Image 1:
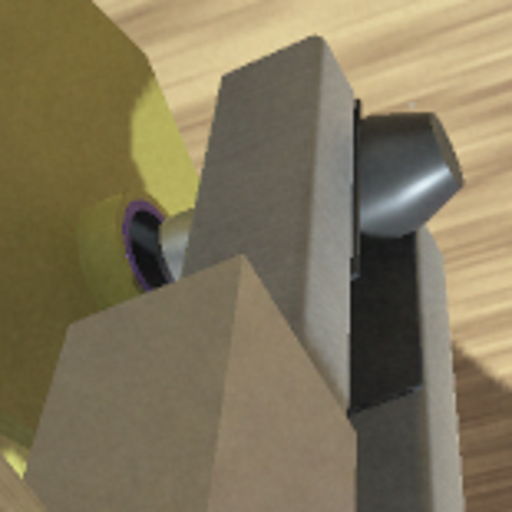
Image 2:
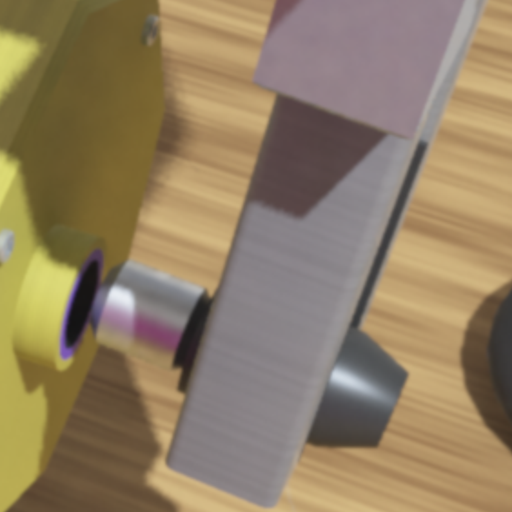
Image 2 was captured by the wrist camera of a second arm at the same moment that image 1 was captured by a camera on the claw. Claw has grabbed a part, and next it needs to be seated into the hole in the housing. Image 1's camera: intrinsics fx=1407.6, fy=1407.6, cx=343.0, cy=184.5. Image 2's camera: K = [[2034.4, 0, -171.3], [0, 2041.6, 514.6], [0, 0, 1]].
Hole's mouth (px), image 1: (155, 253)
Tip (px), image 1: (171, 263)
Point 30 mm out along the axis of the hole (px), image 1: (353, 180)
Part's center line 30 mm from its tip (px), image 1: (375, 179)
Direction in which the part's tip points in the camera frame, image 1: [-0.90, 0.37, 0.24]
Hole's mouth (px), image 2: (81, 304)
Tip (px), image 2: (102, 296)
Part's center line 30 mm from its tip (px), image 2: (318, 381)
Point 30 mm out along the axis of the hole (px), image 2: (299, 371)
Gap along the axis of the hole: 2.9 mm
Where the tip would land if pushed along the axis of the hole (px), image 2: (81, 289)
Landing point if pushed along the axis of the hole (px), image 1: (152, 270)
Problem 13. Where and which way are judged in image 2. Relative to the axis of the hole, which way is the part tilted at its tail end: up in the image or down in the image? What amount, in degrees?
Down, 4 deg
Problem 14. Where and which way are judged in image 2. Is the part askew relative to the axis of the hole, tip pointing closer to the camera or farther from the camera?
Closer
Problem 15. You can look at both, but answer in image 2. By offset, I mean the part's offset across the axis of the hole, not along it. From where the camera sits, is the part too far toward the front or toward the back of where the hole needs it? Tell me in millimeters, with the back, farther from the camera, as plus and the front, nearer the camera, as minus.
-2.5 mm
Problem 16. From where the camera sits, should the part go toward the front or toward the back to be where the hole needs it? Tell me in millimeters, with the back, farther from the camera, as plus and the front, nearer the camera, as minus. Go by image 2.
+2.5 mm
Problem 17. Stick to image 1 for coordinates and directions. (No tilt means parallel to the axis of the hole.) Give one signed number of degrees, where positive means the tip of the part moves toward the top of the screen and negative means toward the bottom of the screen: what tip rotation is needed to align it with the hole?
2
